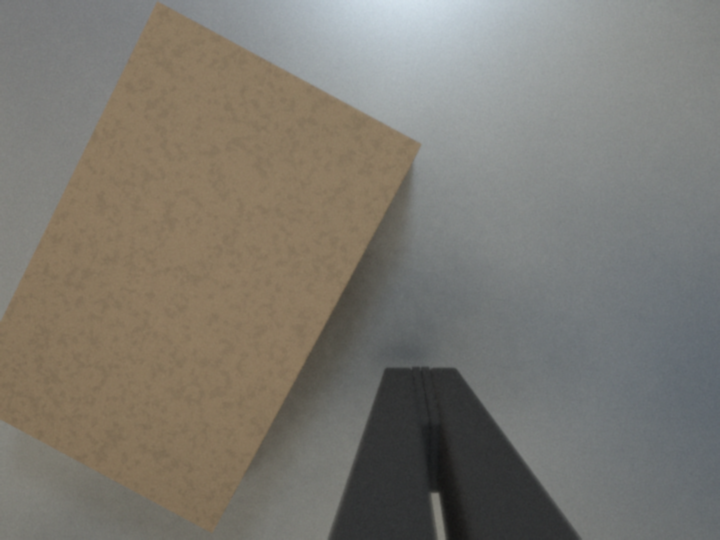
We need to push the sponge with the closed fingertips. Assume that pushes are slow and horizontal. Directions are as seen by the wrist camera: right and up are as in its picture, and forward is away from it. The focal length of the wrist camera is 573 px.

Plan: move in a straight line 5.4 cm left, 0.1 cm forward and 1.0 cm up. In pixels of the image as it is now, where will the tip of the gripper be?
(201, 353)

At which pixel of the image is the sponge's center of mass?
(204, 270)

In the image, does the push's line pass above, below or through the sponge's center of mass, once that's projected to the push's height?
Below it

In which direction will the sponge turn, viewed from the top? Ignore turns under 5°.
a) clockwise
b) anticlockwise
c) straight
a
